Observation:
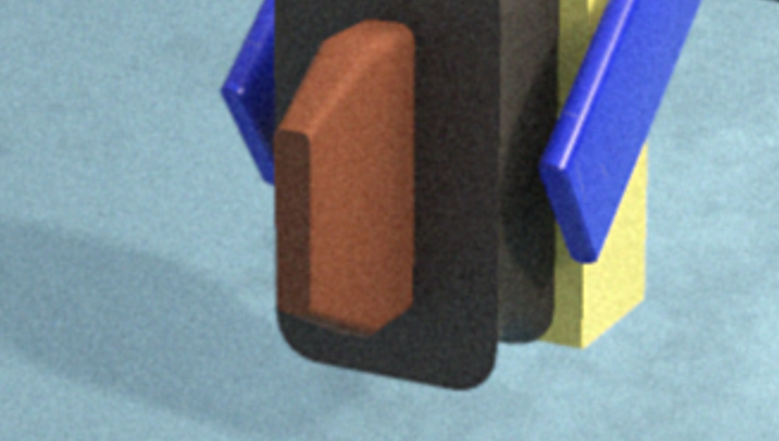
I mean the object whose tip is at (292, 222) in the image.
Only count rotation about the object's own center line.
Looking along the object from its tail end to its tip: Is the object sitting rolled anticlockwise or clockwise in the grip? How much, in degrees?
5.0° clockwise
